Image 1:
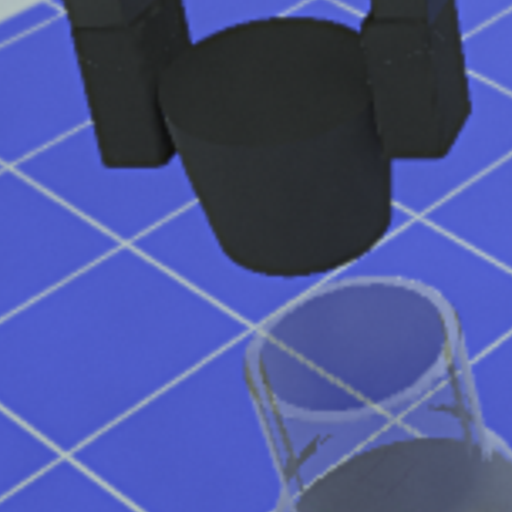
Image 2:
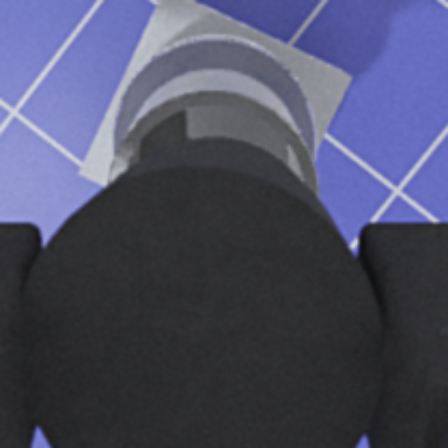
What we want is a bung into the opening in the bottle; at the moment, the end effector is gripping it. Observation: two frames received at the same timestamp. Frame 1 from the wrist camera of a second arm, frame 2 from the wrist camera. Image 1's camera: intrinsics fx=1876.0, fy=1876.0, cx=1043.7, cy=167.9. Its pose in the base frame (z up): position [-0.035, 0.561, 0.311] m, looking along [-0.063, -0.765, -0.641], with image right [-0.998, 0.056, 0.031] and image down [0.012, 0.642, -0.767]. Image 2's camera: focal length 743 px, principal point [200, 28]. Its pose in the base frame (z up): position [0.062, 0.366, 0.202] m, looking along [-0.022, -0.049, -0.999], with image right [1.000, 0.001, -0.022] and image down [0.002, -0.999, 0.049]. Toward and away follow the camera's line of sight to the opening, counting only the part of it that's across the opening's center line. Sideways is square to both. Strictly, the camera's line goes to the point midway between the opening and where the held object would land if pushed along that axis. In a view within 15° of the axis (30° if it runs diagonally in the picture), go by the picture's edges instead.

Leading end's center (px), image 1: [305, 219]
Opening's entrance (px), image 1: [353, 345]
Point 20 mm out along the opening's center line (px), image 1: [327, 257]
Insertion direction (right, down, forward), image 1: [-0.03, 0.77, 0.64]
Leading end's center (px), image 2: [215, 242]
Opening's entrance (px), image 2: [212, 196]
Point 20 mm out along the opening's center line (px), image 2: [212, 236]
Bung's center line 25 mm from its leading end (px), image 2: [199, 334]
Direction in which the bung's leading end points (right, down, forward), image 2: [0.07, -0.04, 1.00]
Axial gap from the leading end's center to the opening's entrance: 30.8 mm
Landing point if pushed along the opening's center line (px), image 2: [215, 178]
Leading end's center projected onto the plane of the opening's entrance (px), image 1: [346, 357]
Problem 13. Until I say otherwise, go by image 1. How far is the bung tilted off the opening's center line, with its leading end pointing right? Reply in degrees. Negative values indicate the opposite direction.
-3
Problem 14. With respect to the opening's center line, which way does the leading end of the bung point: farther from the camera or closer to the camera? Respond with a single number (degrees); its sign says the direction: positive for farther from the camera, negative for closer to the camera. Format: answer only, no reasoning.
2
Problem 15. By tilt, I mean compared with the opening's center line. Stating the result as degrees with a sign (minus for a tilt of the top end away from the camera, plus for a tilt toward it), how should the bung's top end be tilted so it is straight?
-2°
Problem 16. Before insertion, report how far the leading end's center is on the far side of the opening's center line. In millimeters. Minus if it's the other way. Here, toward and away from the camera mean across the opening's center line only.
-2.5
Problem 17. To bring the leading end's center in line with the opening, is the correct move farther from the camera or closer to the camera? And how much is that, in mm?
Farther, 2.5 mm
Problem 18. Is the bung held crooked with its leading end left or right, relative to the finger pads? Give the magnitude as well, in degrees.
Left, 4°
